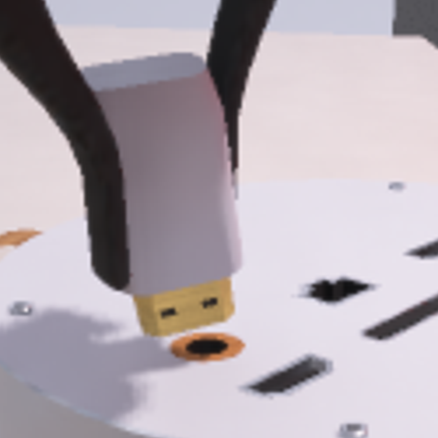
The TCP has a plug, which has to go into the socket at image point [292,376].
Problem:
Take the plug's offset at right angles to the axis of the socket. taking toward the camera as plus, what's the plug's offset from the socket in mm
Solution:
-6.4 mm

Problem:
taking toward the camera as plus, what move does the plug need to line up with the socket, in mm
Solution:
+6.4 mm

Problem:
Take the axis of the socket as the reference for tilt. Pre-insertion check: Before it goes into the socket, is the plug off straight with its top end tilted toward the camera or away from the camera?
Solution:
Its top end is tilted 15° toward the camera.

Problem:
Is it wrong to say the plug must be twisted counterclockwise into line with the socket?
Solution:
No

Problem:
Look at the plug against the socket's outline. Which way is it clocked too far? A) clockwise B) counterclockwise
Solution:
A

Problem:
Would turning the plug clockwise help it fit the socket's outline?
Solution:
No.

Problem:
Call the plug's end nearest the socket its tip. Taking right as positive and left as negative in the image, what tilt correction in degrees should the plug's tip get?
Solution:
-4°

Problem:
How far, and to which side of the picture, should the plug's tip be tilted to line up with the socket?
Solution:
4° to the left

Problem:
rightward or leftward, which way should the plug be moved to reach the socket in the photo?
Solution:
rightward

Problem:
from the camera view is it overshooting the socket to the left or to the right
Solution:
to the left
